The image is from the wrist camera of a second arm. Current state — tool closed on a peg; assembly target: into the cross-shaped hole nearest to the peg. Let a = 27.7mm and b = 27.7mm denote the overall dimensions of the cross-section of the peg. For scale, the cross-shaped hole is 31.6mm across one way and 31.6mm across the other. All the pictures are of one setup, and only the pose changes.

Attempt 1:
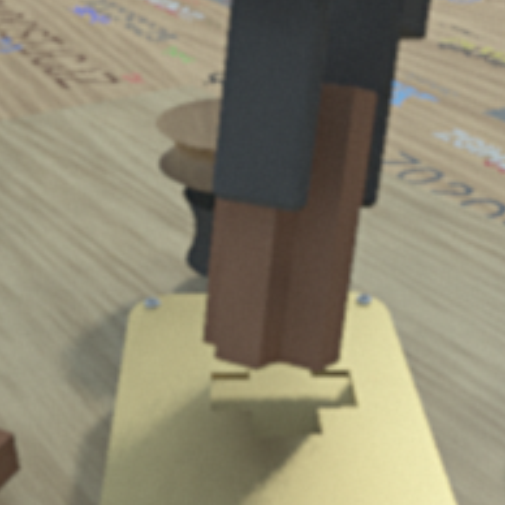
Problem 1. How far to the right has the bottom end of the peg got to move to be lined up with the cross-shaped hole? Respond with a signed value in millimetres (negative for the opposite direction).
3.0
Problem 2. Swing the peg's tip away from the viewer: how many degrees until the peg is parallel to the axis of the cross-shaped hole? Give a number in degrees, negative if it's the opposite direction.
19
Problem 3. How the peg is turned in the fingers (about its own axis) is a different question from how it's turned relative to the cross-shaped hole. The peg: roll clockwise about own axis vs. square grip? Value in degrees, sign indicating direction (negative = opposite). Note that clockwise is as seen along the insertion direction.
0
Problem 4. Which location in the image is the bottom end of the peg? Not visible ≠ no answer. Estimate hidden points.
(269, 353)
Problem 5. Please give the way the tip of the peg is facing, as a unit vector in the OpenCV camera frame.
[-0.12, 0.97, 0.22]

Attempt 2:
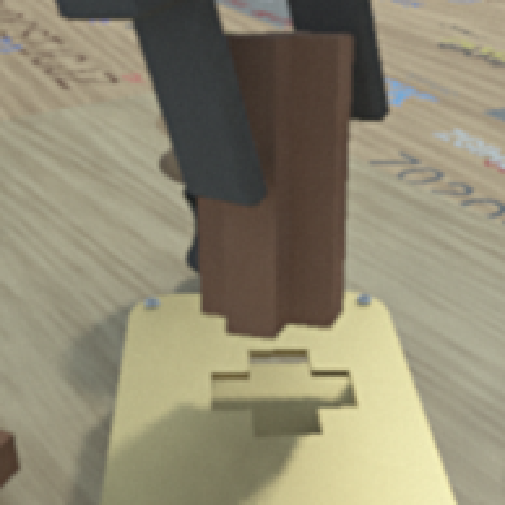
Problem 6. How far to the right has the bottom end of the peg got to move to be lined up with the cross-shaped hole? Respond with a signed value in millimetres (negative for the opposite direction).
2.6
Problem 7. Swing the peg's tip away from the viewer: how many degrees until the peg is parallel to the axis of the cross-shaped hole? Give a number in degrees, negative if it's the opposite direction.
11
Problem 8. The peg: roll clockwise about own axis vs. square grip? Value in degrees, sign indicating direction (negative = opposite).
-26
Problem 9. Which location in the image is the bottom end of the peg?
(272, 315)
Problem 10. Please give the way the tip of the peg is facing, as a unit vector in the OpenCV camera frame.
[0.00, 0.93, 0.36]
